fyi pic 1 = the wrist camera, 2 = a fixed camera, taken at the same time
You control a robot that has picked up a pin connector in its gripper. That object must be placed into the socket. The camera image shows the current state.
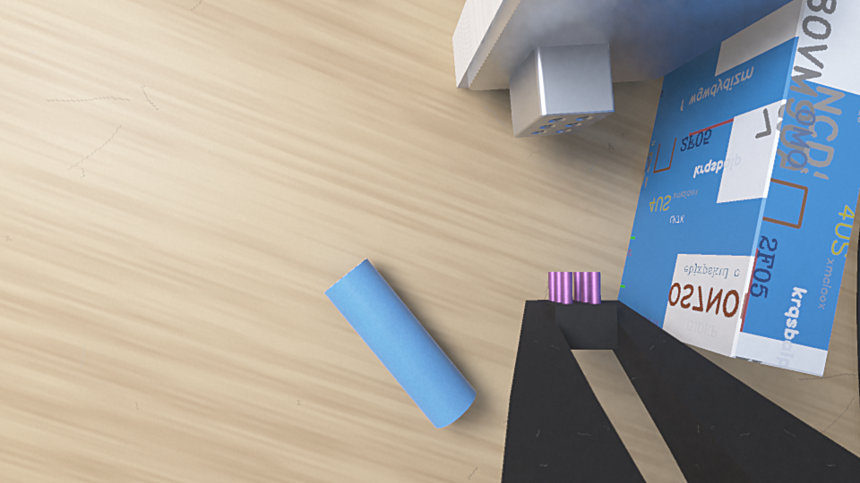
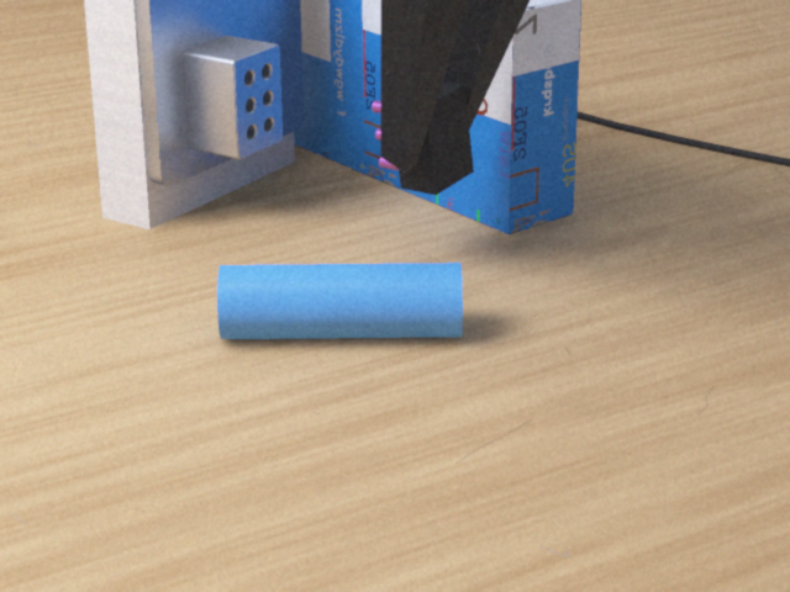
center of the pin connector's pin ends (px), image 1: (572, 272)
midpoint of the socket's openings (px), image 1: (560, 125)
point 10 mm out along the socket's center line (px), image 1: (563, 159)
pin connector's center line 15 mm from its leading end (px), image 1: (573, 322)
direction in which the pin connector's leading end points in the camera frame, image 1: [0.00, -1.00, 0.06]
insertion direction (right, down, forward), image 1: [-0.09, -1.00, 0.00]
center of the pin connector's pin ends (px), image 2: (388, 129)
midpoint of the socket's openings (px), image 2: (259, 102)
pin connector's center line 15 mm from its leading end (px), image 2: (432, 136)
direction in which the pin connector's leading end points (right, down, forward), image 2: [-0.78, -0.20, 0.60]
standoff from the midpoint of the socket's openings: 44.1 mm
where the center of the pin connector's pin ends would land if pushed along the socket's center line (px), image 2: (259, 103)
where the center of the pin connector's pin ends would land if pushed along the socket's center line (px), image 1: (559, 126)
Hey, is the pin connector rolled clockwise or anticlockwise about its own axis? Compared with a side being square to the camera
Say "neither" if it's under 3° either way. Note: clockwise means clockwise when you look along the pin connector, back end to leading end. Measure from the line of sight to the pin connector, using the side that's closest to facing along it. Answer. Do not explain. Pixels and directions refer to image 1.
clockwise
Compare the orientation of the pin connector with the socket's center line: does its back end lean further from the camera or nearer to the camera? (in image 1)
nearer
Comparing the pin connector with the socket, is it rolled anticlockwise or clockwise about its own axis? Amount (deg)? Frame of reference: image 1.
6° anticlockwise
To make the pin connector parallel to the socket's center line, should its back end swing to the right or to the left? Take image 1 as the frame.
right
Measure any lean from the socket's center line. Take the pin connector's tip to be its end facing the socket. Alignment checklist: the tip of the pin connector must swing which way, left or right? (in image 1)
left
